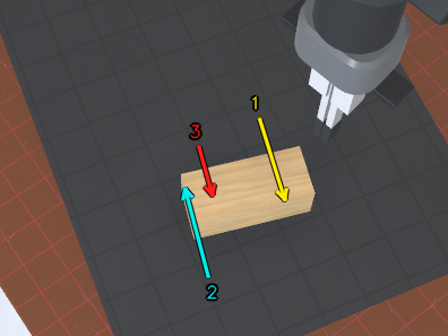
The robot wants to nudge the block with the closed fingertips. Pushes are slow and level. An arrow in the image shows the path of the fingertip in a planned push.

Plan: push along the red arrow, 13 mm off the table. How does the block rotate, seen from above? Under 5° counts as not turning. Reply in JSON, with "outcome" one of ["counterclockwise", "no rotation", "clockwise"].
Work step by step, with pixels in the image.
The push goes from (199, 146) to (212, 194).
In the image, it goes mostly down.
The center of mass is at (246, 193).
The push's line passes left of the center of mass.
Pushing down, left of the center of mass, turns it counterclockwise.
Answer: {"outcome": "counterclockwise"}
